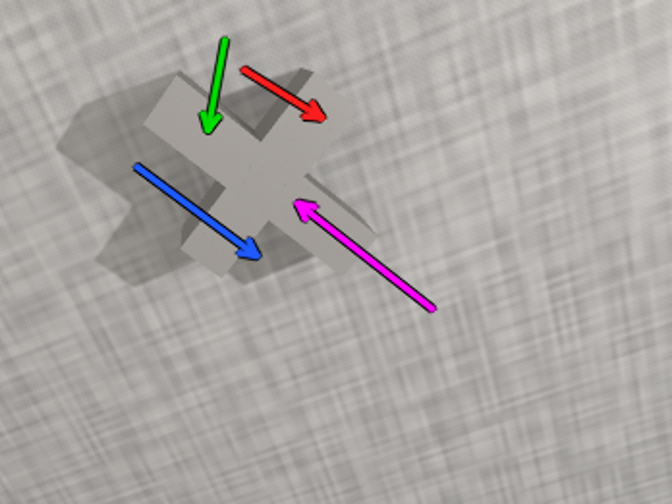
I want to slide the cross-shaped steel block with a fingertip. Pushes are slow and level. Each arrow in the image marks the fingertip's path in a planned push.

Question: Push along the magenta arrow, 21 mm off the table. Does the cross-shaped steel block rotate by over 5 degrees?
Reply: No
